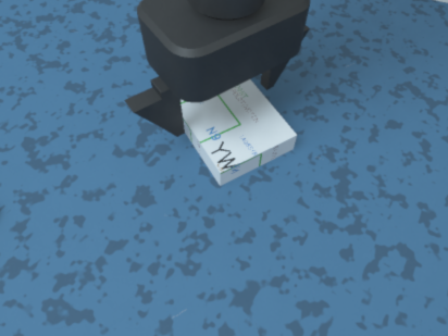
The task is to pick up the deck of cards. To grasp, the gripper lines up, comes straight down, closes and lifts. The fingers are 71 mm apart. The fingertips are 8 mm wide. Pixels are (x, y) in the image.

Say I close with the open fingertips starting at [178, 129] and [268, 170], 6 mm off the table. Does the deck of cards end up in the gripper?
No
